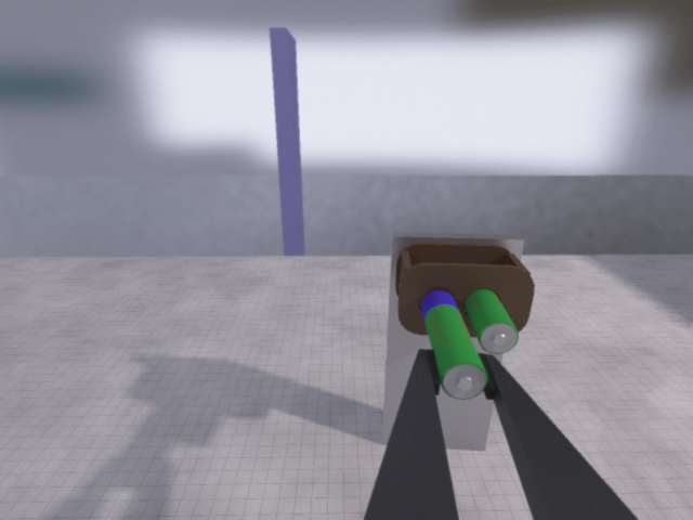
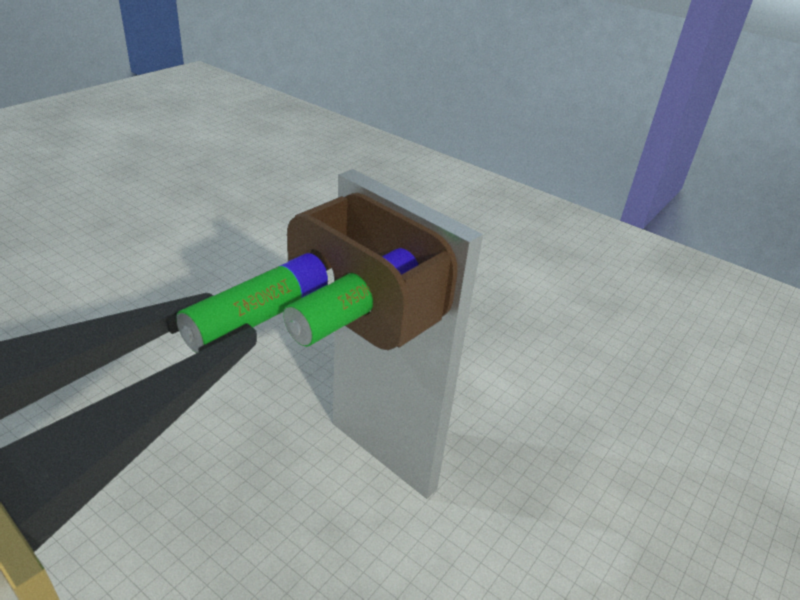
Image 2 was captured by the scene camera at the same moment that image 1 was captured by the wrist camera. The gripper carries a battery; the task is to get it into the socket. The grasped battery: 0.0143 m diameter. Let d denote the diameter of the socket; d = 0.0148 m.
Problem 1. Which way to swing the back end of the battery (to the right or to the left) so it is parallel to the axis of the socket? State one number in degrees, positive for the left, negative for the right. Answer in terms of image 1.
1
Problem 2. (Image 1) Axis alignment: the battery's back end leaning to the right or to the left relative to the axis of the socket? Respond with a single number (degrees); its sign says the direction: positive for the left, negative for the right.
-1
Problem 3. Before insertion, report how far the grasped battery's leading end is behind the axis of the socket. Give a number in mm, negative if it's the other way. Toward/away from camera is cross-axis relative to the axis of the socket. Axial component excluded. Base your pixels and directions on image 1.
0.2
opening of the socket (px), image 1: (437, 303)
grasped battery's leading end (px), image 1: (438, 305)
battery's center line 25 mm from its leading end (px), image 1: (449, 337)
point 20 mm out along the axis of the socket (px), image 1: (444, 328)
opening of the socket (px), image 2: (318, 270)
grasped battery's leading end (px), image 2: (314, 272)
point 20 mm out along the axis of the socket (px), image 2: (272, 292)
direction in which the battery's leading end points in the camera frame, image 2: [0.66, -0.40, 0.64]
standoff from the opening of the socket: 1.7 mm
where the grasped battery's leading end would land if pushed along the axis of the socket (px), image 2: (318, 270)
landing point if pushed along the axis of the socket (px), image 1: (437, 303)
